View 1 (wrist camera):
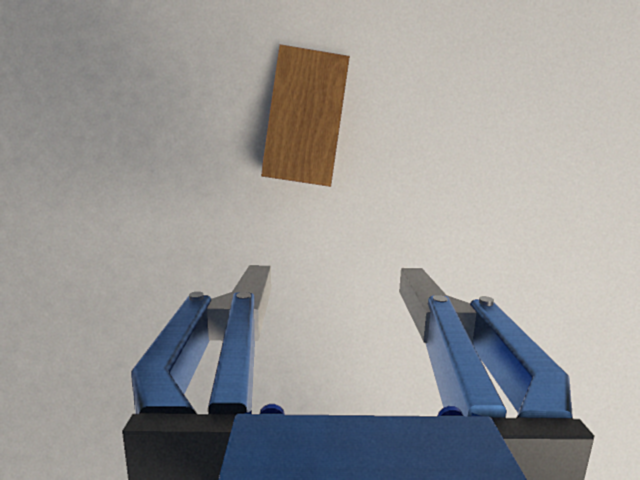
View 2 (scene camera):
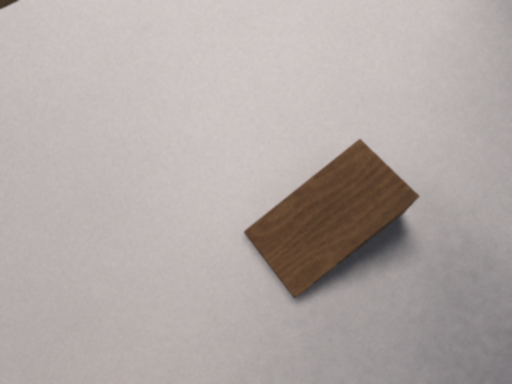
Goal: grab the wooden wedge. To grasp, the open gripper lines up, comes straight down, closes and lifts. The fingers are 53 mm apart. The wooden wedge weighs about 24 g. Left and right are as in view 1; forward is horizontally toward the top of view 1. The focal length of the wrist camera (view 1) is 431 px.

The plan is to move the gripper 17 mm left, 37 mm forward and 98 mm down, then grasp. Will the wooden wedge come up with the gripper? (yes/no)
yes

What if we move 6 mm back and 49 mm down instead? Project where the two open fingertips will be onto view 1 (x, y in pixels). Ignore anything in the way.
(280, 255) and (381, 257)

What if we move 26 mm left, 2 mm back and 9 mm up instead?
(203, 292) and (338, 294)
